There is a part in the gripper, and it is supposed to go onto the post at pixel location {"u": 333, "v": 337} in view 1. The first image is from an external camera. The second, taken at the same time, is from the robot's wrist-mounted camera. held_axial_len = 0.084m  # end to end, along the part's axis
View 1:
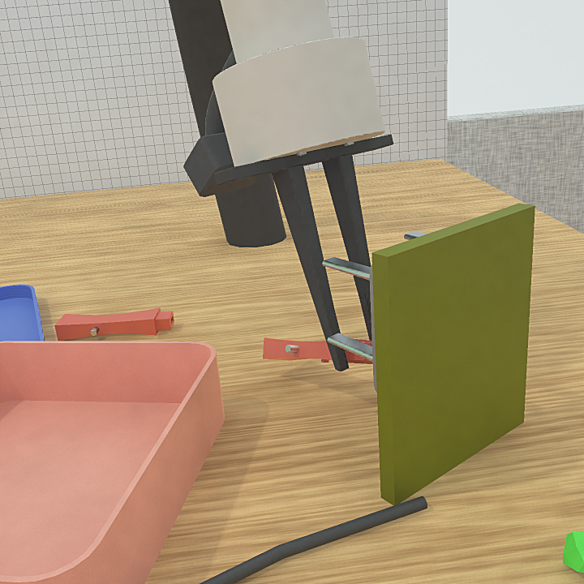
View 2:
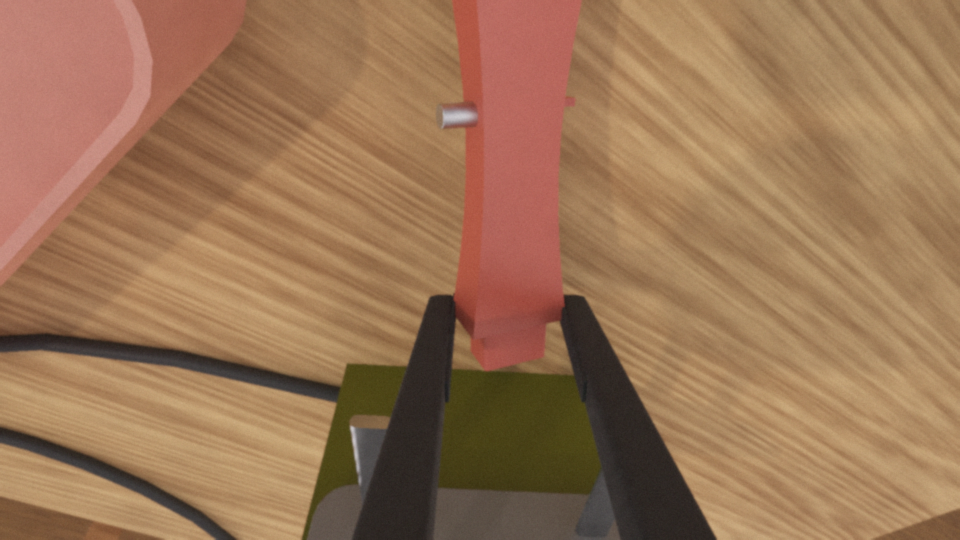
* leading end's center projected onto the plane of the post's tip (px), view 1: (376, 352)
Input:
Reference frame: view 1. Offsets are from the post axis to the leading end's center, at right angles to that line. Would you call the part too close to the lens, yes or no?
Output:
No
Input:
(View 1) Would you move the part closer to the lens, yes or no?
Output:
Yes
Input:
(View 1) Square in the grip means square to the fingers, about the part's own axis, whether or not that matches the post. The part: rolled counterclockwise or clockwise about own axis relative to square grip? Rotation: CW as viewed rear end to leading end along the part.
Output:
counterclockwise
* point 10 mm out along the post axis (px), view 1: (320, 332)
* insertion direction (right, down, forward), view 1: [0.63, 0.23, -0.74]
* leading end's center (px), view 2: (507, 354)
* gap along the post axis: 2.0 mm
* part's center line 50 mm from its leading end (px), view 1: (312, 350)
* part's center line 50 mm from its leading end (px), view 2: (512, 137)
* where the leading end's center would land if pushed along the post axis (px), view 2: (506, 359)
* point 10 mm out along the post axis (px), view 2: (367, 392)
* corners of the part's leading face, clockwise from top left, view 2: (469, 350), (526, 337), (545, 357), (485, 372)
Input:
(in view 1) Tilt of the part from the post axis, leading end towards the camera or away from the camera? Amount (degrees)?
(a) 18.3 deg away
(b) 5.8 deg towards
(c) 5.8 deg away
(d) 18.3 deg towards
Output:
b
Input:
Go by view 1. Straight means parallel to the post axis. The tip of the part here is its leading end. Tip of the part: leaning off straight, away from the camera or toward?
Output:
Toward
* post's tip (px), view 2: (370, 421)
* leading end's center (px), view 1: (373, 351)
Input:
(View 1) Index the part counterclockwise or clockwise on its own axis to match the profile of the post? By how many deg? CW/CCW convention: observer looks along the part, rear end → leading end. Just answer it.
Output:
clockwise, 22.7 deg
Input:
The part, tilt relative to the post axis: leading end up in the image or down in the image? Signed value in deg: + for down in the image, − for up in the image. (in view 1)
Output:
-15.0
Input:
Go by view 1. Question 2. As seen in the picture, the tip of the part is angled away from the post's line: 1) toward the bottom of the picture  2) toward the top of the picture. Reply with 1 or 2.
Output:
2
